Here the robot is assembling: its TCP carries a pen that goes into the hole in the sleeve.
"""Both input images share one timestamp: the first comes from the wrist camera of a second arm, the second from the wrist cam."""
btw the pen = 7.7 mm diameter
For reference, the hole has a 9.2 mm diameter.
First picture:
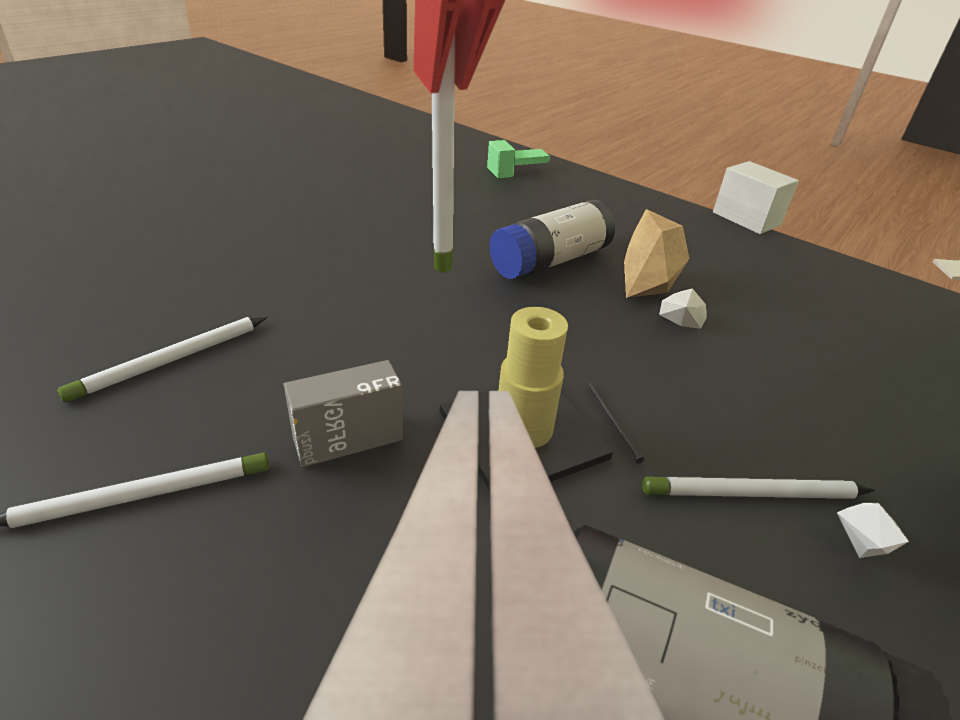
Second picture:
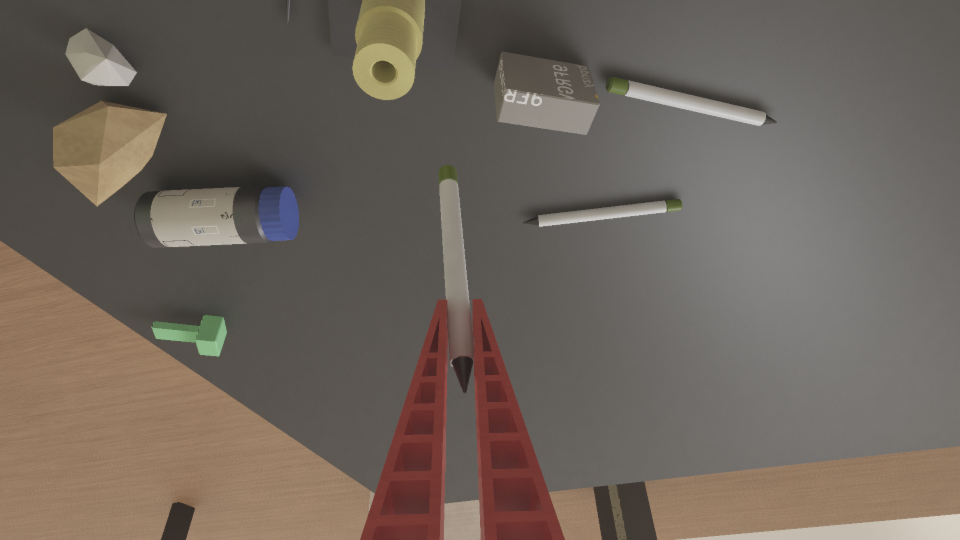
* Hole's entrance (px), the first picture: (539, 322)
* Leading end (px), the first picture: (443, 268)
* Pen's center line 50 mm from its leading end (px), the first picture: (443, 152)
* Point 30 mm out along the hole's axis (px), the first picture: (549, 257)
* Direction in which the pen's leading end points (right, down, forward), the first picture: [-0.04, 0.74, 0.67]
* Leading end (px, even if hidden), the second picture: (447, 170)
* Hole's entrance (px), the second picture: (383, 72)
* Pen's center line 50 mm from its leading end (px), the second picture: (454, 257)
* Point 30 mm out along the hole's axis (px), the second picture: (376, 119)
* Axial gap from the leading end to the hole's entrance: 1.23 cm
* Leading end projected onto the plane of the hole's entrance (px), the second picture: (447, 152)
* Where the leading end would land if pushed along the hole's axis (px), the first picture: (442, 293)

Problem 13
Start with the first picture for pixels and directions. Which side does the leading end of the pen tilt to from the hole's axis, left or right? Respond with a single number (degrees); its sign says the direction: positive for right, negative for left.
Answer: +1

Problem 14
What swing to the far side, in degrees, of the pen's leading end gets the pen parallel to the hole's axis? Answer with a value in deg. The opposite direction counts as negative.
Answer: -4

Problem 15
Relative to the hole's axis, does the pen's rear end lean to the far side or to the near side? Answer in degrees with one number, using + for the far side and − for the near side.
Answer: -4

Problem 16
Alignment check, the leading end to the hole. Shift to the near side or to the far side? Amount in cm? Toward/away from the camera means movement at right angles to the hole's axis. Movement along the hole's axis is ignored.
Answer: Near side, 1.54 cm

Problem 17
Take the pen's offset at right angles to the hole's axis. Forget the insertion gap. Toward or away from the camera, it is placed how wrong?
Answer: Too far away from the camera

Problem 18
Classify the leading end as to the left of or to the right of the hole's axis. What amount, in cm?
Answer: Left, 4.13 cm

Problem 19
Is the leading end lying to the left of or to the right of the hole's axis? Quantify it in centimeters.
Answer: Left, 4.13 cm
